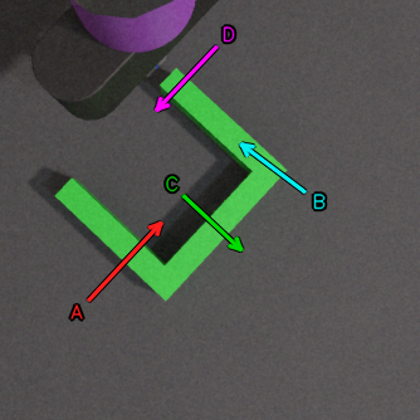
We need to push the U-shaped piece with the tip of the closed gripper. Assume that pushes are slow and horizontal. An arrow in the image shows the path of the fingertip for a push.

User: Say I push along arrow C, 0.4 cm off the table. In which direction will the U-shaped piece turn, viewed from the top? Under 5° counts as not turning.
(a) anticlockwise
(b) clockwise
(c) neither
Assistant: c
